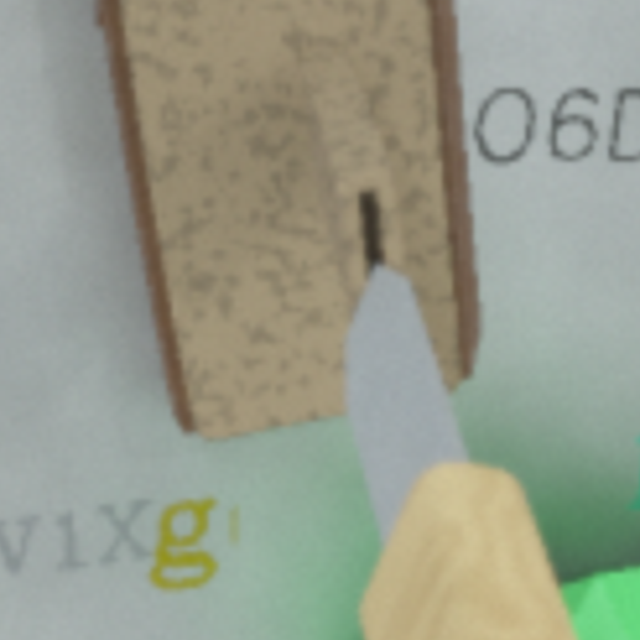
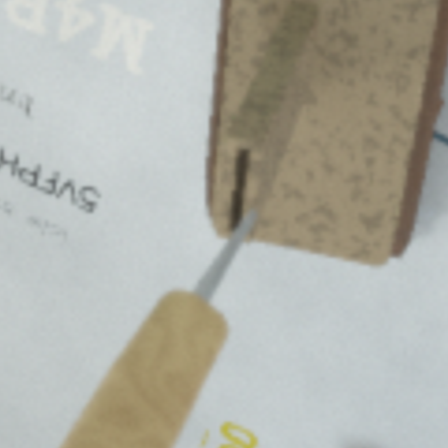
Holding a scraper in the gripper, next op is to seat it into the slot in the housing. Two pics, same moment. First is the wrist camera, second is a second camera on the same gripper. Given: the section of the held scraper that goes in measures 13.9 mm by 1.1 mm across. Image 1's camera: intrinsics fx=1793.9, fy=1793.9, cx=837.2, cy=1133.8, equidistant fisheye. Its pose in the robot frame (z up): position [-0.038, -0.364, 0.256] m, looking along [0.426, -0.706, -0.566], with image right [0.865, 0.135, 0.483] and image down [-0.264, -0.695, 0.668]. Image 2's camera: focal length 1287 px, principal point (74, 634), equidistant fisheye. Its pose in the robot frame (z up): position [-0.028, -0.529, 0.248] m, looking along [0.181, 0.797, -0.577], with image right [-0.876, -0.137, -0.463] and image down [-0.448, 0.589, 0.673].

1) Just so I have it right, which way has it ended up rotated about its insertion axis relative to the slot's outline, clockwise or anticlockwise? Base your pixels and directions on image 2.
Clockwise

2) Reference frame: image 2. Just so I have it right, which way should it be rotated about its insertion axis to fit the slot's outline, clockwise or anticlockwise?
Anticlockwise

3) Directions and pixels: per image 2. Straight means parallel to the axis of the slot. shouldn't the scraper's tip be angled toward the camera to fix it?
yes

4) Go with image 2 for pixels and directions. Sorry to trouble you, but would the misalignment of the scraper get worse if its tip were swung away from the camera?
Yes

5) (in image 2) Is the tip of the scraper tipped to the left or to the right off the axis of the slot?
right

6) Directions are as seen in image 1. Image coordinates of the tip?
(364, 300)

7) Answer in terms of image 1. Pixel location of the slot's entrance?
(375, 258)

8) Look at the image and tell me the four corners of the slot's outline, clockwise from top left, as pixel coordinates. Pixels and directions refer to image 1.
(357, 193), (377, 190), (392, 321), (373, 324)

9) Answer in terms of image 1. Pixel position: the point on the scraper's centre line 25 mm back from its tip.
(404, 439)

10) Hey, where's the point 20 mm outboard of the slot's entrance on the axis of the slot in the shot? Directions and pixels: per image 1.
(397, 328)

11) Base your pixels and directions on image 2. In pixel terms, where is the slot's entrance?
(238, 191)

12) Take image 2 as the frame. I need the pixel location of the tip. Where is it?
(238, 230)

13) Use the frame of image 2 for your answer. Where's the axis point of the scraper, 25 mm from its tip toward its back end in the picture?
(199, 297)

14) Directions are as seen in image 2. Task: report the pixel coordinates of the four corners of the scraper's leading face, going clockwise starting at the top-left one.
(251, 208), (254, 211), (224, 250), (221, 248)

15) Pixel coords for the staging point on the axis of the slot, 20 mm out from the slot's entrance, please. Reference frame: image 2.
(210, 257)

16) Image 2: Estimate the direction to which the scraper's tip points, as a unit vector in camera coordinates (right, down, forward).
[0.31, -0.61, 0.73]

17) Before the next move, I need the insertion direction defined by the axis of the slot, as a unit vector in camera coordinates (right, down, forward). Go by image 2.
[0.29, -0.73, 0.62]

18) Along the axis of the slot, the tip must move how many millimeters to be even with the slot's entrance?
11 mm

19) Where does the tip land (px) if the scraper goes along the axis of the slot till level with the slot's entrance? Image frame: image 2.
(252, 194)

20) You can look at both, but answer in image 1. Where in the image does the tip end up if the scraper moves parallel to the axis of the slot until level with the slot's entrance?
(353, 262)
